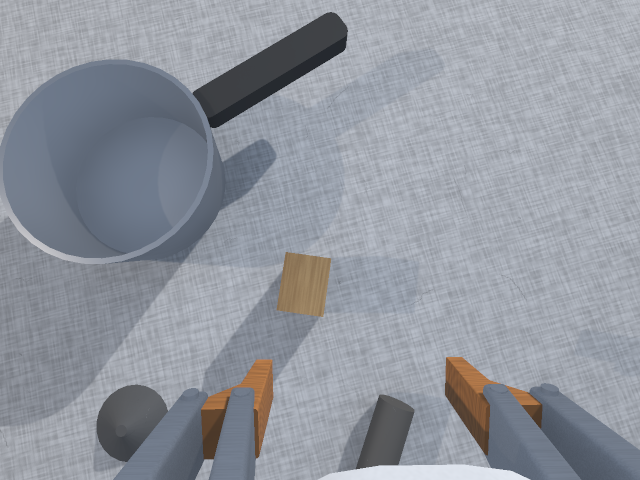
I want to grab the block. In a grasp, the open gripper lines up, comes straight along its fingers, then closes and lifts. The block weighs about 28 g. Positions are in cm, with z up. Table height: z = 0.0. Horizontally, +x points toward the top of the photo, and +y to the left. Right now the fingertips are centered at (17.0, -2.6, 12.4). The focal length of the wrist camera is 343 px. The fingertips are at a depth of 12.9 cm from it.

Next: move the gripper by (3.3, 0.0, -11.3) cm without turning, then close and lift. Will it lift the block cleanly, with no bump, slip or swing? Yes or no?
No

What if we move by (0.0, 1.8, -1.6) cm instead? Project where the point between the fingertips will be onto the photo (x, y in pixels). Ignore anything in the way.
(311, 368)

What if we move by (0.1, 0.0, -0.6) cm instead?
(357, 370)

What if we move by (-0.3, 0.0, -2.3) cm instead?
(353, 371)
